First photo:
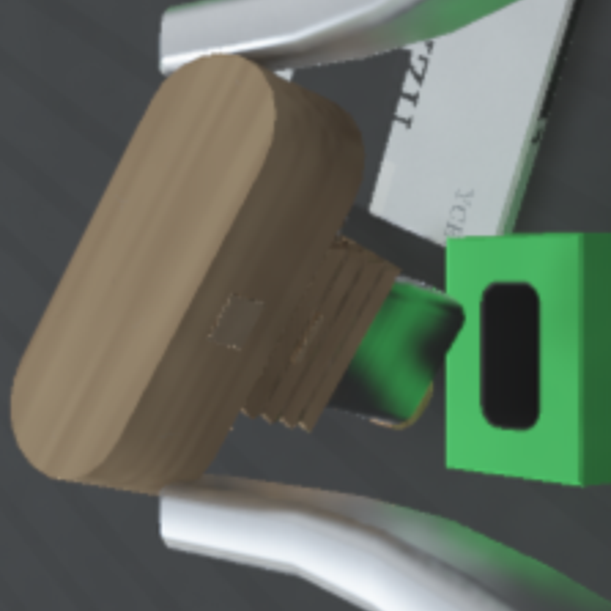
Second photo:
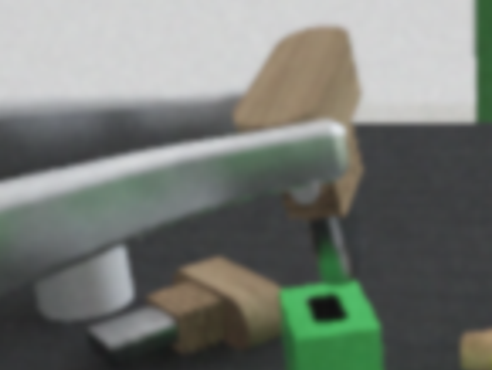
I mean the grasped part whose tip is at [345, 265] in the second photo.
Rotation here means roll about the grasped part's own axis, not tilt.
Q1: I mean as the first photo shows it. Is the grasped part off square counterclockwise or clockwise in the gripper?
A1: clockwise
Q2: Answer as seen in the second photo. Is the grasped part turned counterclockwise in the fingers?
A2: no
